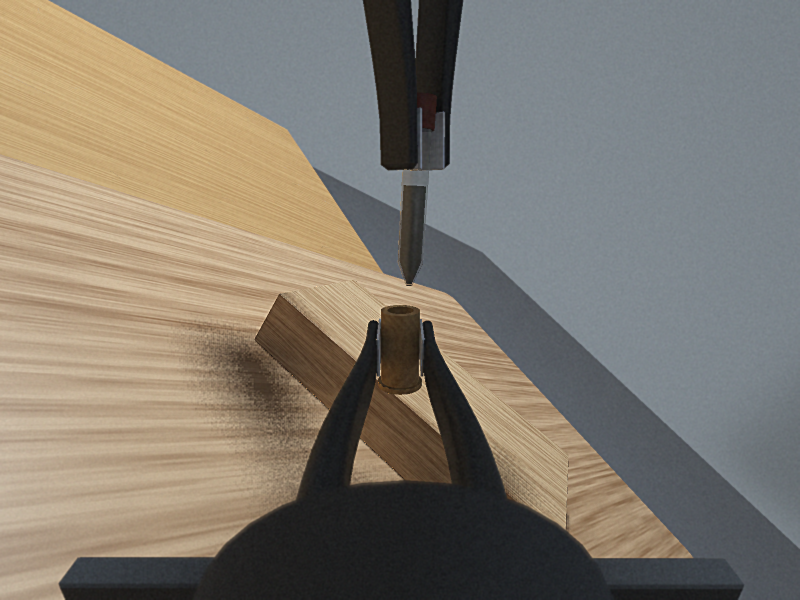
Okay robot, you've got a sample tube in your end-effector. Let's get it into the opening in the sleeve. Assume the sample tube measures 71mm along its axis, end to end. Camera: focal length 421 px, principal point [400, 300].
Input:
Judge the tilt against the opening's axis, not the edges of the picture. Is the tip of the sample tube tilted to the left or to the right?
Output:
The tip is tilted to the left.

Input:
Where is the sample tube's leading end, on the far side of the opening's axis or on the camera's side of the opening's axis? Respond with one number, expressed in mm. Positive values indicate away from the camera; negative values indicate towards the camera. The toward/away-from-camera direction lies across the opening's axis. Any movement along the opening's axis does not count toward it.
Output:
-6.3

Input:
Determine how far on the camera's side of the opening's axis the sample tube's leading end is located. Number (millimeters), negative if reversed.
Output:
6.3

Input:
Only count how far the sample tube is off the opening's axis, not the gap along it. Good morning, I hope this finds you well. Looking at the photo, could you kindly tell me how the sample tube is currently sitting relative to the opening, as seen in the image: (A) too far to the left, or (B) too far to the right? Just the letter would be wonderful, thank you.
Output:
B

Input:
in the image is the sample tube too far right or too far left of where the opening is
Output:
too far right
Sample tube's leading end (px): [408, 285]
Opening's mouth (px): [400, 310]
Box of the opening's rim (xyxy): [387, 306, 413, 314]
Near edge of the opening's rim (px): [400, 314]
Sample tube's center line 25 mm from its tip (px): [412, 223]
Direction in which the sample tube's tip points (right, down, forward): [-0.05, 0.97, 0.25]
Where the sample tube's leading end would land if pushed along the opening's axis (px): [408, 314]
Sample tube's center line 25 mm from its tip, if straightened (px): [409, 223]
